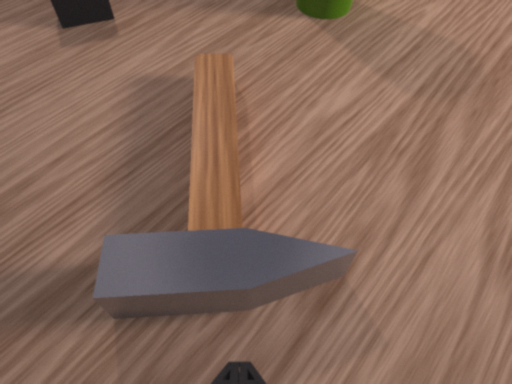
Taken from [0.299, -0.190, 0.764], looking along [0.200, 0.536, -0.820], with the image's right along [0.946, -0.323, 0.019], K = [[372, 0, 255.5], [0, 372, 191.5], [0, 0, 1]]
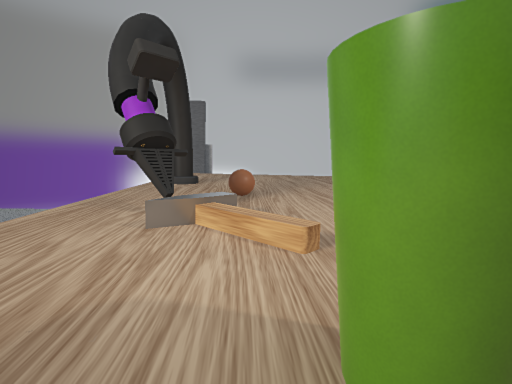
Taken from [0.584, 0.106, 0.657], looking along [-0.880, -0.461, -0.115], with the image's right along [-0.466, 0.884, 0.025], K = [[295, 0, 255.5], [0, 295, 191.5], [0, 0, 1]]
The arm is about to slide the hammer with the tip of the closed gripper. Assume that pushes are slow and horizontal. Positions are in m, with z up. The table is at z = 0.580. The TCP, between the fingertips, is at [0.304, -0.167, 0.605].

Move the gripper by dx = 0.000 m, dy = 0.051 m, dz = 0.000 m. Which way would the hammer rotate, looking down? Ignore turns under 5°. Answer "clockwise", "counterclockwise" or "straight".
straight

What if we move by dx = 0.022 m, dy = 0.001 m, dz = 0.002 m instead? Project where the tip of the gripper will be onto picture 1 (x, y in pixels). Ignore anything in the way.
[291, 355]
